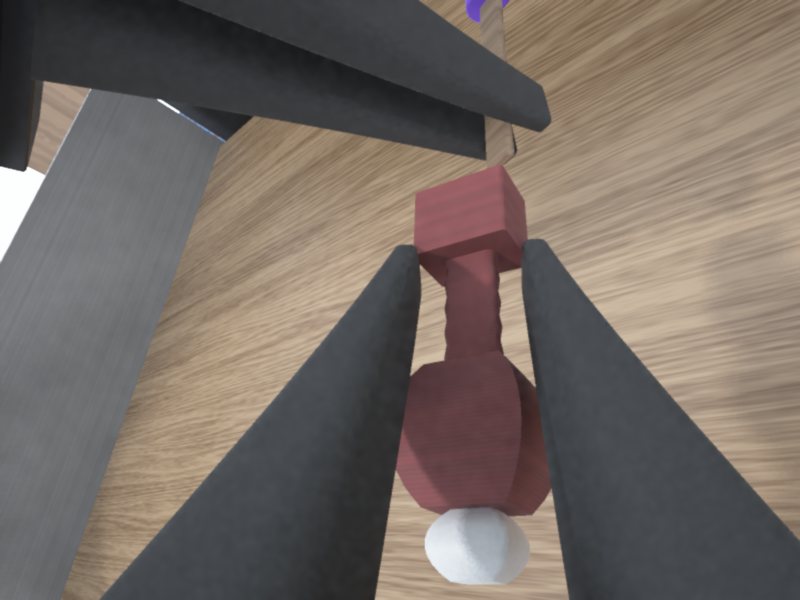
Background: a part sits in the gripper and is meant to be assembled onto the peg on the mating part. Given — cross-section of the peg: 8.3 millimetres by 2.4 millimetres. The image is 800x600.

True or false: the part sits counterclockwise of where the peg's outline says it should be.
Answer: False.
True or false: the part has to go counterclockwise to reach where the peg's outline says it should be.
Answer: True.
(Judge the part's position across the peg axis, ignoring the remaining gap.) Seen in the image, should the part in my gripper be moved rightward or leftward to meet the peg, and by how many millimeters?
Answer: Rightward, 6.9 mm
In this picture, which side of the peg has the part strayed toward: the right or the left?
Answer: It has strayed toward the left.
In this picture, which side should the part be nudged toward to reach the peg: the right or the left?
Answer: It should be nudged toward the right.
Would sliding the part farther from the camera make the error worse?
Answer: No
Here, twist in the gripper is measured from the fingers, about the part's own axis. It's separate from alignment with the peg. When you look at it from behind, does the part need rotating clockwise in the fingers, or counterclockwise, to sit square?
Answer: clockwise
